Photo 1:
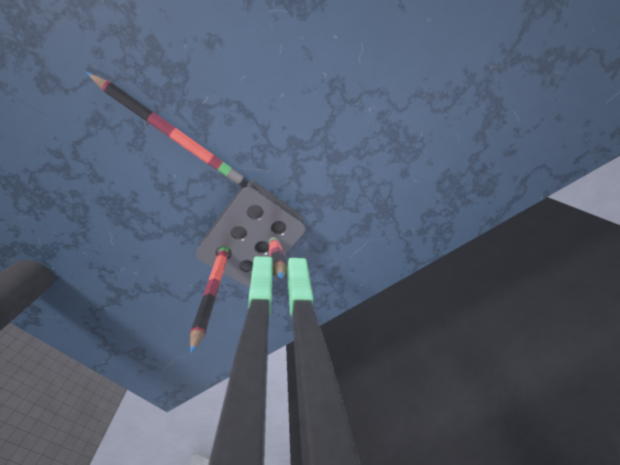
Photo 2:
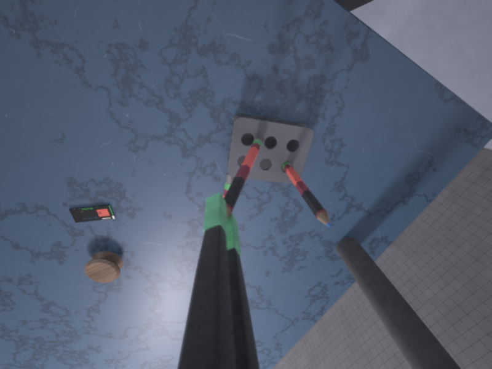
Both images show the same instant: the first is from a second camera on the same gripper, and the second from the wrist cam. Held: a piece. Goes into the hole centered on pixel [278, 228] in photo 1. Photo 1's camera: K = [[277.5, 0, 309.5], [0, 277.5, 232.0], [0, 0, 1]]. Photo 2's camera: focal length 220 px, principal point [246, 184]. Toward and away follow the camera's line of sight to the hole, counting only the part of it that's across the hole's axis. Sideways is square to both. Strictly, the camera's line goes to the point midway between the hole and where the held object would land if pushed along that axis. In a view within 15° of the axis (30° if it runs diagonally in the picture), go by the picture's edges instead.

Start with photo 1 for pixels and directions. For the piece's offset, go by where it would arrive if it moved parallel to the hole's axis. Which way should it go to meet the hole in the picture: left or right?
Right
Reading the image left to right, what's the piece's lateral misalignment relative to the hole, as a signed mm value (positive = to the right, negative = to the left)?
-4.8 mm
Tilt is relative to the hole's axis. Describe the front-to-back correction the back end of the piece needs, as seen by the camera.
Leaning away from the camera
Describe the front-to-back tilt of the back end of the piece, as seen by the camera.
Leaning toward the camera
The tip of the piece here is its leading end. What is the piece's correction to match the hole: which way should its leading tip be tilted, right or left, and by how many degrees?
Right, 2 degrees
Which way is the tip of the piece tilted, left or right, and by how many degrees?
Left, 2 degrees
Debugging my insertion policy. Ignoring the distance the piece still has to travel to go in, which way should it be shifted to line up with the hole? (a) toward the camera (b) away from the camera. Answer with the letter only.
a
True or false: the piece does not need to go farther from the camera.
True
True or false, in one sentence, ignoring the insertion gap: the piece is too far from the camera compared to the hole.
True, it is too far from the camera.
